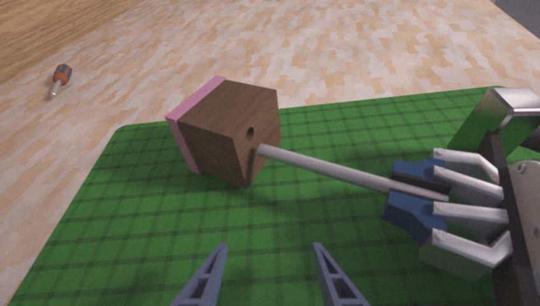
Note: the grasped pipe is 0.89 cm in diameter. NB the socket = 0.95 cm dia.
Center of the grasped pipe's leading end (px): (260, 149)
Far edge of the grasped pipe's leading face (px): (263, 150)
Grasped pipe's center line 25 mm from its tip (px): (294, 159)
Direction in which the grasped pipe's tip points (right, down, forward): [-0.88, -0.26, 0.39]
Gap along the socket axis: 6 mm
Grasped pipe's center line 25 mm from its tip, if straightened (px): (293, 160)
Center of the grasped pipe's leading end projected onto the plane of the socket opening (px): (252, 147)
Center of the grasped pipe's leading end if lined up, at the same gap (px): (258, 136)
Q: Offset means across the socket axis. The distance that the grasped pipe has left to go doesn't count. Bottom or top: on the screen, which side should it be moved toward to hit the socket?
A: top
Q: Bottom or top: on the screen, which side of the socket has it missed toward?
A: bottom
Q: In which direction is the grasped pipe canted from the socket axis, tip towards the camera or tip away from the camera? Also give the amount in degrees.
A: 1° towards
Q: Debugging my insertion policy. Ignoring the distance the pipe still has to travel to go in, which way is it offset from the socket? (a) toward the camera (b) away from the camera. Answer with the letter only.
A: b
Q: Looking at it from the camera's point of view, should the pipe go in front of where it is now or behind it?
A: front
